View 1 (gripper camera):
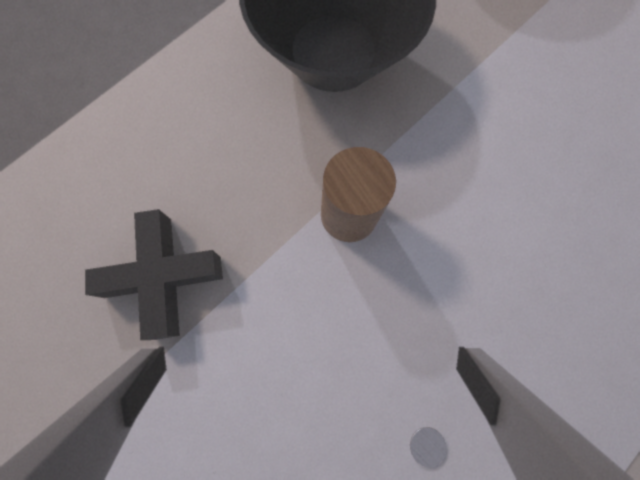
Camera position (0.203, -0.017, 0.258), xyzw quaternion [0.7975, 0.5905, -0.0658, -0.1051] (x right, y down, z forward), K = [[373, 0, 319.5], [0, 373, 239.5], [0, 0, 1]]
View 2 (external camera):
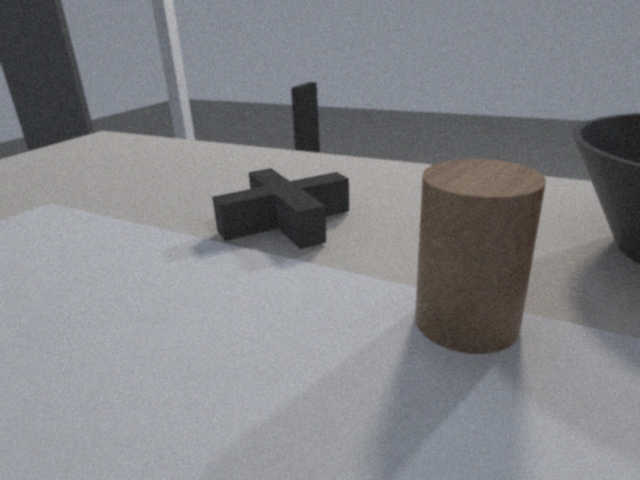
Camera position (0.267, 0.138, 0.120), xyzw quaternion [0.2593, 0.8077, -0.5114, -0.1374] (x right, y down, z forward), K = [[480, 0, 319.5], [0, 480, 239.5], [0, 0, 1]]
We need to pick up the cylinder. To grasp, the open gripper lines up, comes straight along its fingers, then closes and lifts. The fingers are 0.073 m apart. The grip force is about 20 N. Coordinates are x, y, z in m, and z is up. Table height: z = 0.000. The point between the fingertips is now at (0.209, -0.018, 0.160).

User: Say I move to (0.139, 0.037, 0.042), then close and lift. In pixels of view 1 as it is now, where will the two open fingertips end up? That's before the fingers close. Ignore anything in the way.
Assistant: (306, 204) and (424, 204)

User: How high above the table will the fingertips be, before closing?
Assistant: 0.042 m

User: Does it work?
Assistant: Yes

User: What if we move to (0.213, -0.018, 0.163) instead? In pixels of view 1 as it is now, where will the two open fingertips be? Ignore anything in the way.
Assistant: (165, 374) and (465, 373)

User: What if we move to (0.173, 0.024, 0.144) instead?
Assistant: (293, 204) and (515, 205)

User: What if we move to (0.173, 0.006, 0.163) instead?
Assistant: (226, 198) and (493, 200)

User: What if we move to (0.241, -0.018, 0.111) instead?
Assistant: (236, 440) and (439, 439)

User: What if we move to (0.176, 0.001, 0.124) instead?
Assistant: (237, 247) and (434, 248)

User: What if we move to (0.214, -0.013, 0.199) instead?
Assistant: (111, 397) and (600, 395)

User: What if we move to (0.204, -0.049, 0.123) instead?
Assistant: (114, 366) and (328, 366)

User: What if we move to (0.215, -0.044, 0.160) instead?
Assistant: (65, 418) and (370, 417)
